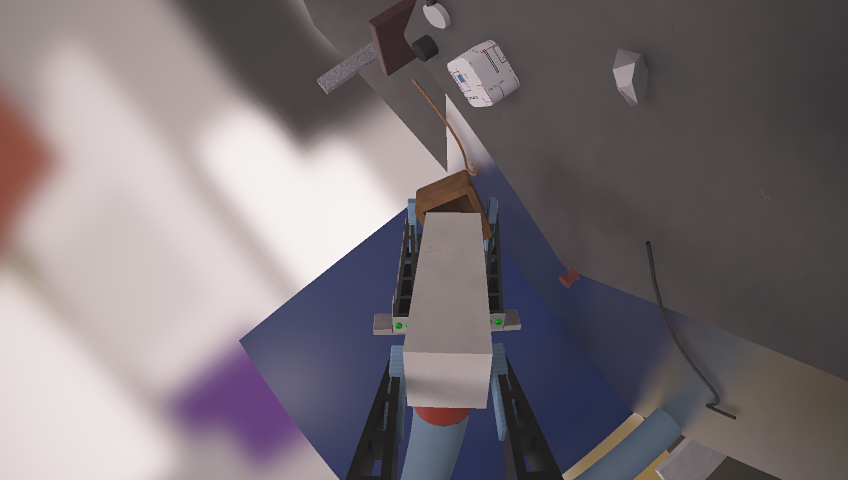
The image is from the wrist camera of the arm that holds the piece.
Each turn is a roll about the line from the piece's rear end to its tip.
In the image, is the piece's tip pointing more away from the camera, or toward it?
away
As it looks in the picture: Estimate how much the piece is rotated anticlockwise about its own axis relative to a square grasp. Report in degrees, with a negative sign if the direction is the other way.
0
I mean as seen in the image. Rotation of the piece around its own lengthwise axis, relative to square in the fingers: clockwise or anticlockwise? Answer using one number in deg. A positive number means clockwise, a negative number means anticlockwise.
0
